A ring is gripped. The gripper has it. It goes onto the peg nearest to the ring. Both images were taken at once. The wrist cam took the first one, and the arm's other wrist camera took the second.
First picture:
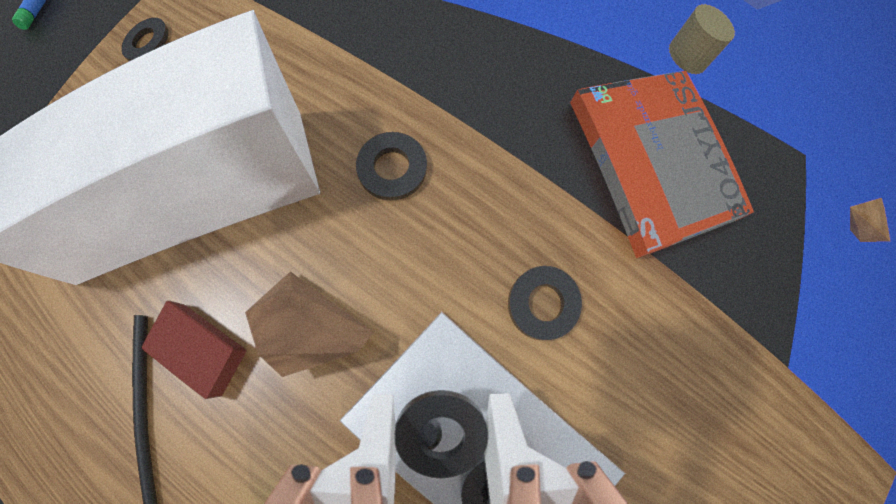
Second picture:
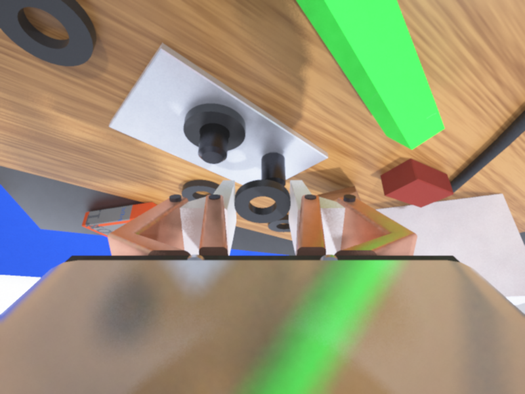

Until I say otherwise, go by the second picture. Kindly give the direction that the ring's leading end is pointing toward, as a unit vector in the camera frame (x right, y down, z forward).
[0.00, -0.74, 0.68]
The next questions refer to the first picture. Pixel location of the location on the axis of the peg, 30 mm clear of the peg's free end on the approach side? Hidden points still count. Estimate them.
[422, 454]
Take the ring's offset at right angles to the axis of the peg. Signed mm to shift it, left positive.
5.4 mm
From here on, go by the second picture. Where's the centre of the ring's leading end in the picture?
[262, 198]
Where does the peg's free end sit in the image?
[273, 186]
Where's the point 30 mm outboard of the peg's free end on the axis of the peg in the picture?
[274, 245]
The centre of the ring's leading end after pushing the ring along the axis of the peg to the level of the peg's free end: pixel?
[262, 188]
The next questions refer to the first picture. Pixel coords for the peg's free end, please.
[422, 434]
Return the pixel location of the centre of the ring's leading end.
[440, 431]
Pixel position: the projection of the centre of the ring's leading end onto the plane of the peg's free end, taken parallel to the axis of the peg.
[440, 428]
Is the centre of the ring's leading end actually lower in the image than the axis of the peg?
No
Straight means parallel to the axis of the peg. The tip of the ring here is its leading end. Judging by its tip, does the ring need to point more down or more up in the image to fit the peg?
down
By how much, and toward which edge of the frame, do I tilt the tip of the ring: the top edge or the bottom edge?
15° toward the bottom edge
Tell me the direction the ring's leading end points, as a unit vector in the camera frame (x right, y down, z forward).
[-0.04, -0.04, 1.00]
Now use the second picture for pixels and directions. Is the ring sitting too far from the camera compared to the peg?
Yes
